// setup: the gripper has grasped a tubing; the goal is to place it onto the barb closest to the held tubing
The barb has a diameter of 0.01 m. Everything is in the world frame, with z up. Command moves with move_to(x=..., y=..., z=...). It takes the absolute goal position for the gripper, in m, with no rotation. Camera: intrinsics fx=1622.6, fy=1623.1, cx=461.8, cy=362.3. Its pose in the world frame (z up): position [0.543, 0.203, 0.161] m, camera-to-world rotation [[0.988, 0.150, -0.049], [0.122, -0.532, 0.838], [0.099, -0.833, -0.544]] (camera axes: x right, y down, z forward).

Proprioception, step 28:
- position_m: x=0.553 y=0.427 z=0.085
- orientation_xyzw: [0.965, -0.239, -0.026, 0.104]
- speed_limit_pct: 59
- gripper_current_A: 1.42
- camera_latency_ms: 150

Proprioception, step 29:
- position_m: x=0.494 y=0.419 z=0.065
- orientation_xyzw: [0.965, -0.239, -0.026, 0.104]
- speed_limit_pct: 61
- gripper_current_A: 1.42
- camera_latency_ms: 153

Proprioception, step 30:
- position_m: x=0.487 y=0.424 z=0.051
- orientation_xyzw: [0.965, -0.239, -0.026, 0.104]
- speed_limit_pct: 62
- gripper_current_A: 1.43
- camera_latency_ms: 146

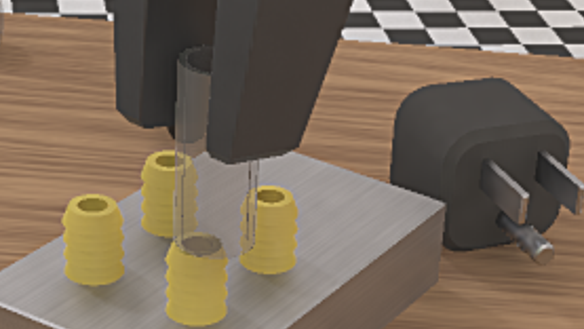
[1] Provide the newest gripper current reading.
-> 1.43 A
